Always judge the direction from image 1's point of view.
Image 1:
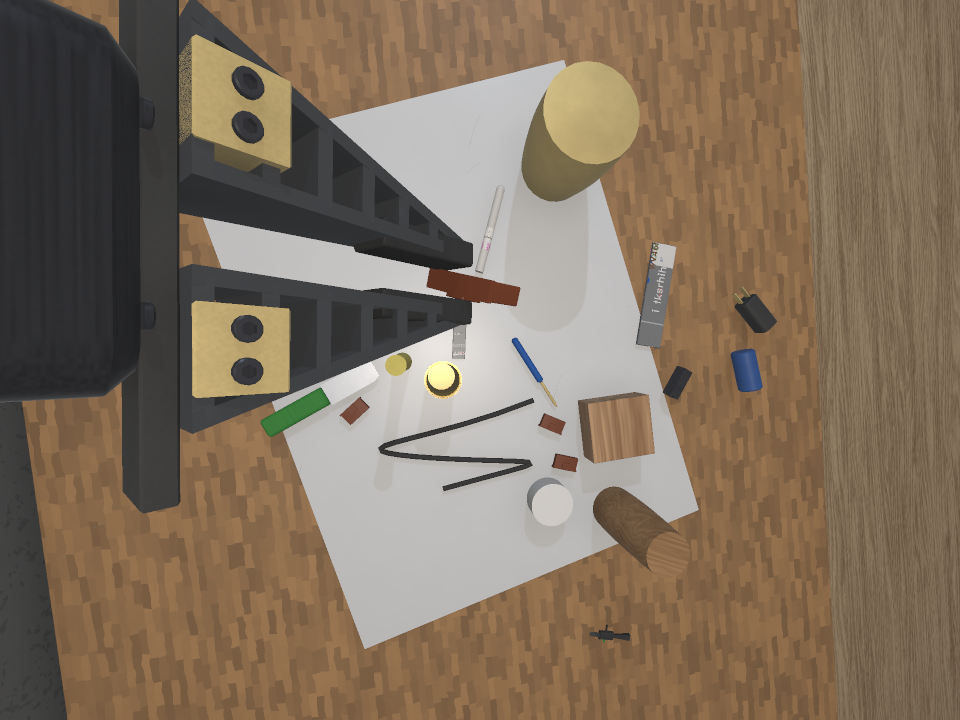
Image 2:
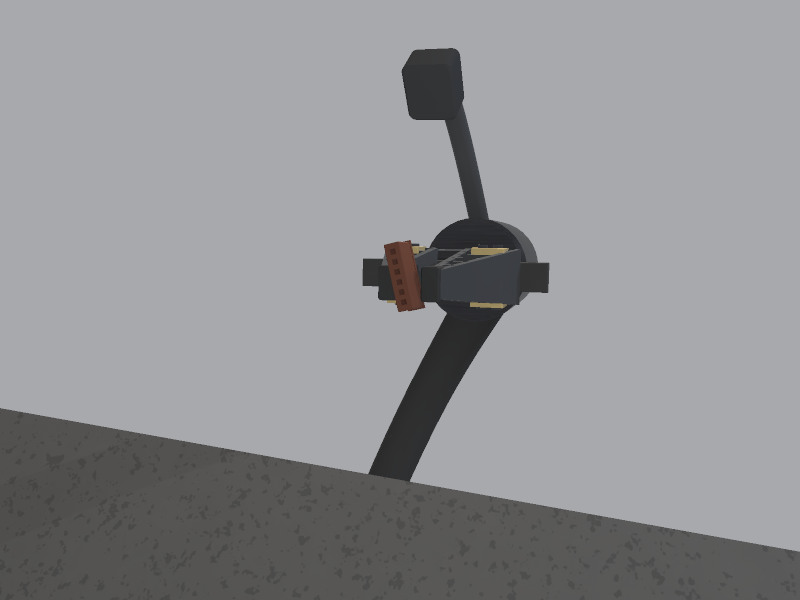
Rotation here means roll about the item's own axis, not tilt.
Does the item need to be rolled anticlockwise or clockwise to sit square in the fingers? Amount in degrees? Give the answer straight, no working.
14 degrees anticlockwise
